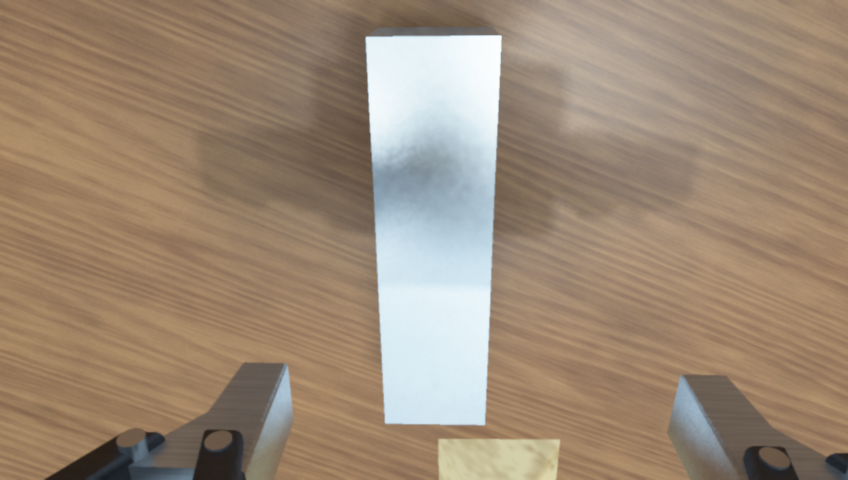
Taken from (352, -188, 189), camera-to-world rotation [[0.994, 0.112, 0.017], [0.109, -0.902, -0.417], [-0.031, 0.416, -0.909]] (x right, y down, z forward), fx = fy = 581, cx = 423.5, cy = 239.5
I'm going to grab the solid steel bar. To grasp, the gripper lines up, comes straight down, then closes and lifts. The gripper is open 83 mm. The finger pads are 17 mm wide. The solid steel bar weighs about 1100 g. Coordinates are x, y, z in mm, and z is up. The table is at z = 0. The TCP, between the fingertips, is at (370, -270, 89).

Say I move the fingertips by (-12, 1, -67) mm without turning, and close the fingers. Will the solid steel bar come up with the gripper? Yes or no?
Yes

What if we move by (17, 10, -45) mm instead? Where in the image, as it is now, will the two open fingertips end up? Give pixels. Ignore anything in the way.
(389, 269) and (686, 276)

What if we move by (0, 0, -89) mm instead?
(350, 231) and (583, 236)

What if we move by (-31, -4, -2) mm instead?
(156, 388) and (528, 399)

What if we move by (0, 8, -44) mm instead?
(328, 268) and (624, 275)

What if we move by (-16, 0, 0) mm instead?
(217, 386) and (600, 397)

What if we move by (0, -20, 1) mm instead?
(288, 466) and (649, 478)

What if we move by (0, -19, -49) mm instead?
(328, 339) and (598, 346)

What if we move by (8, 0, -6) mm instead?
(334, 381) and (701, 391)
